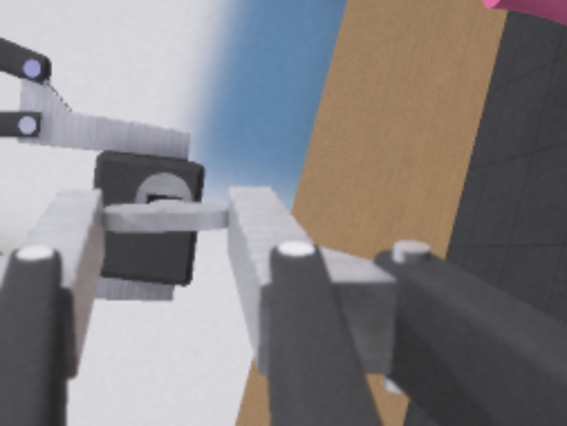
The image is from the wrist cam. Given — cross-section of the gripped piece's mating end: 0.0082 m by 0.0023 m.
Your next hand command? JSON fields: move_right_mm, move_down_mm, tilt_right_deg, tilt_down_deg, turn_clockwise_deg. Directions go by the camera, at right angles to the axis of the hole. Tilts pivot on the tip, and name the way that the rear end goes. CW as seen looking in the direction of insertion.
{"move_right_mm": -0.3, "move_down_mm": 0.0, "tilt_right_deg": 0, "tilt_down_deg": 0, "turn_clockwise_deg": 8}
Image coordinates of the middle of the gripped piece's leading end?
(165, 204)
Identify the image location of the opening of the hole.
(164, 201)
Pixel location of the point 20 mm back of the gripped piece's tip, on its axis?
(165, 211)
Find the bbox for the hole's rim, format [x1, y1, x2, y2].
[145, 193, 182, 209]
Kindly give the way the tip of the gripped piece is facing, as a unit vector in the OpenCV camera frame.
[-0.02, -0.10, 0.99]
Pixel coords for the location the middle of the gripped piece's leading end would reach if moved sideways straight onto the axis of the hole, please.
(164, 204)
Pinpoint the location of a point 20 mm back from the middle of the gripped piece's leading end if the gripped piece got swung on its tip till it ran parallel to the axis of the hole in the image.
(165, 211)
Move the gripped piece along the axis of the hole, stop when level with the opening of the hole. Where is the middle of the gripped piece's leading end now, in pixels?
(165, 201)
